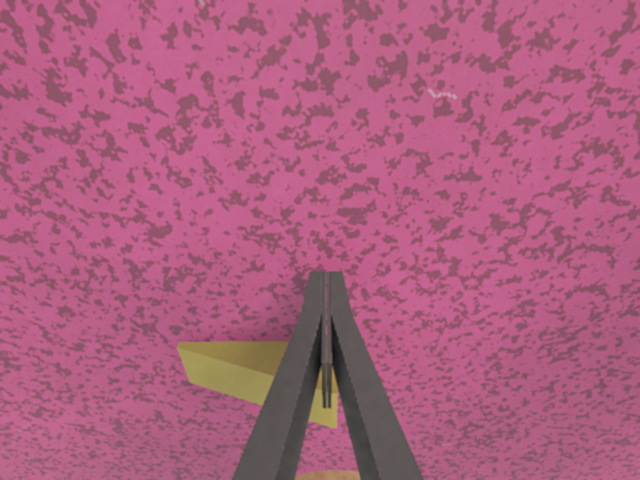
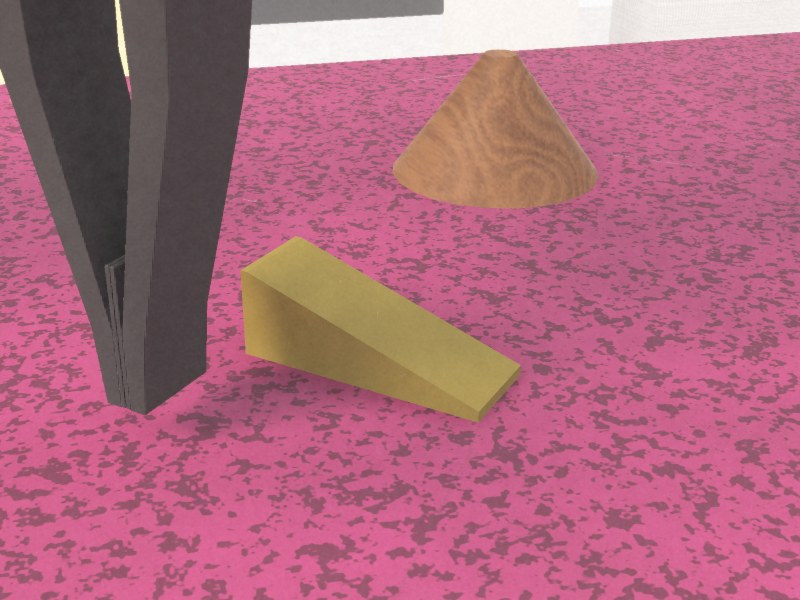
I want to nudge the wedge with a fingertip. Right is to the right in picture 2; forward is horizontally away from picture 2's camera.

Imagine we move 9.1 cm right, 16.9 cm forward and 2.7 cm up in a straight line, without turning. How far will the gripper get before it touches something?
About 2.8 cm
